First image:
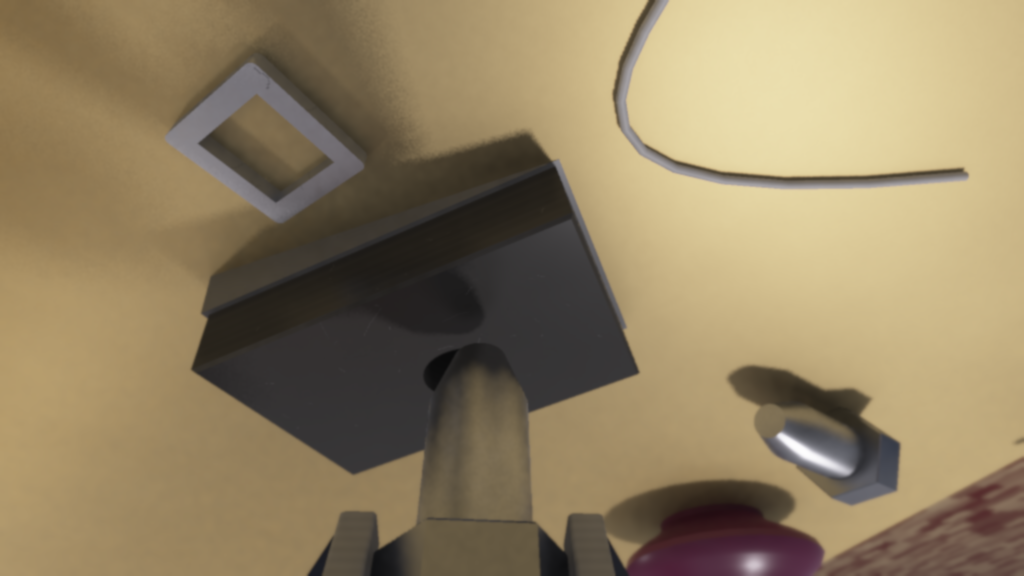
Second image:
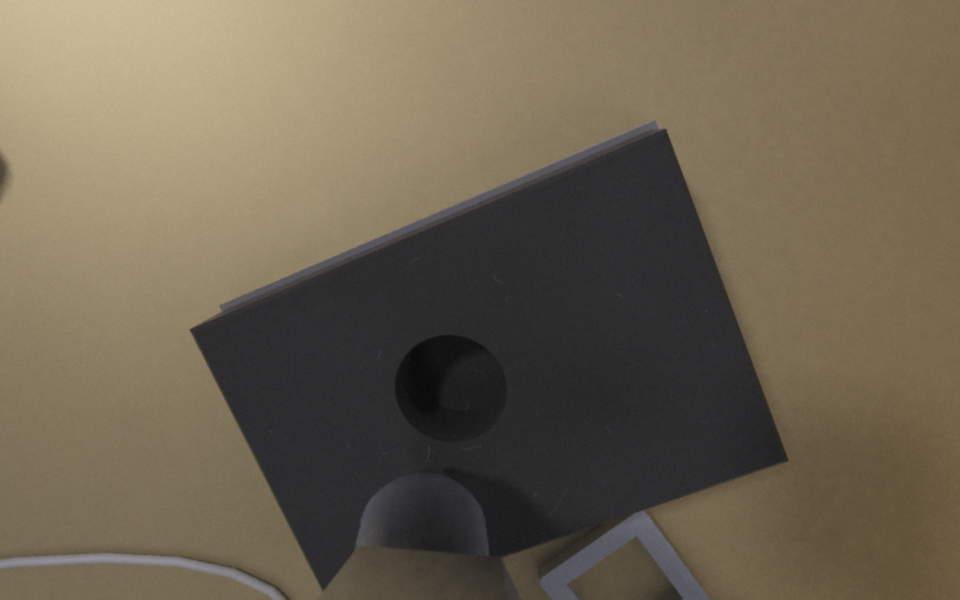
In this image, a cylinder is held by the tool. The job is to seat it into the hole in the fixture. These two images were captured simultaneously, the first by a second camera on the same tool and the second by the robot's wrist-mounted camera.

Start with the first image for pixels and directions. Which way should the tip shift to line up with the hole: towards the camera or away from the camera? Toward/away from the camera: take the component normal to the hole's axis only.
Away
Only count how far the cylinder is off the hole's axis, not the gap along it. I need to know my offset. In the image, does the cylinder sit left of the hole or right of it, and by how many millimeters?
Right of it, 5 mm
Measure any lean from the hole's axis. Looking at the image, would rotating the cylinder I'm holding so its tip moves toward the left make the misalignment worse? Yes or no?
No
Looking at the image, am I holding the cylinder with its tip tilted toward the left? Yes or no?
No
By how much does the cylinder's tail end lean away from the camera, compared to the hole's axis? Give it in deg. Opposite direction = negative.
0
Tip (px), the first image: (480, 358)
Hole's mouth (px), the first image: (464, 373)
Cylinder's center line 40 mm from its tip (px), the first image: (474, 535)
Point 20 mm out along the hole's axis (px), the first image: (471, 440)
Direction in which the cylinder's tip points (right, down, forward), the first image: [-0.02, -0.70, 0.72]
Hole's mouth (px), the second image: (450, 389)
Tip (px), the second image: (424, 496)
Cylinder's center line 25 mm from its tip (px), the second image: (421, 574)
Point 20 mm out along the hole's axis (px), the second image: (436, 429)
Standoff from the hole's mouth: 9 mm
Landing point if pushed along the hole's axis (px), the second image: (431, 474)
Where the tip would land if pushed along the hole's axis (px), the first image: (476, 329)
